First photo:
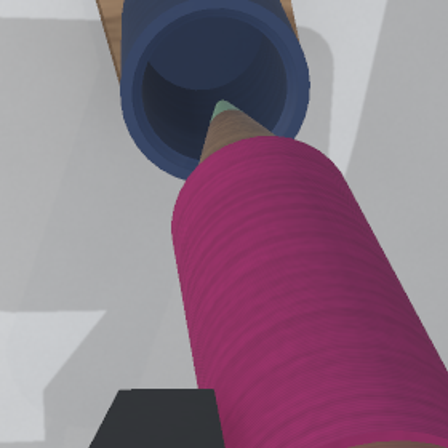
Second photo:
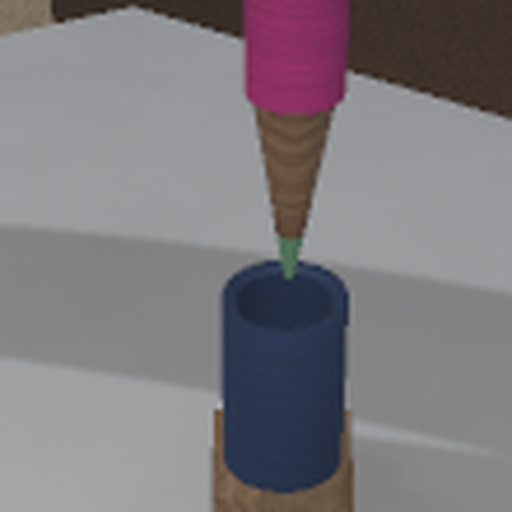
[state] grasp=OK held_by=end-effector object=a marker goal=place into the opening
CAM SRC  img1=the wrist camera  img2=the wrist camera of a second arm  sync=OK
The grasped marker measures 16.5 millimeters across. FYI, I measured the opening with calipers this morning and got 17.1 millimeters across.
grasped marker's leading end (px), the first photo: [222, 107]
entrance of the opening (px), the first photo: [215, 93]
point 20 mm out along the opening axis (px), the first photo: [226, 149]
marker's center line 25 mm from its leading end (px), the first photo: [248, 183]
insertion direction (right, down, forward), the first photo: [0.00, -0.52, 0.86]
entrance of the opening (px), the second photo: [285, 296]
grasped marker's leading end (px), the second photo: [288, 275]
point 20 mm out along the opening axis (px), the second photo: [286, 198]
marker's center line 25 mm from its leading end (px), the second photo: [292, 148]
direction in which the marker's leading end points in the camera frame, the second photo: [0.01, 0.79, 0.61]
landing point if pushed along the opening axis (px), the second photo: [288, 294]
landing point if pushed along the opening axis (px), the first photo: [220, 97]
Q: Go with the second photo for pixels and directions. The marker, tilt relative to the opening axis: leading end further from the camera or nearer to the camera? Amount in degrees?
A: nearer, 2.0 deg
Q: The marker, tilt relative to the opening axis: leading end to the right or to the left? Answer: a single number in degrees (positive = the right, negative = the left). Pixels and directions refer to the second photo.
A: -0.5
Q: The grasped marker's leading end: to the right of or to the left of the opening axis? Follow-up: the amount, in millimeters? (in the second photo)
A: right, 0.6 mm
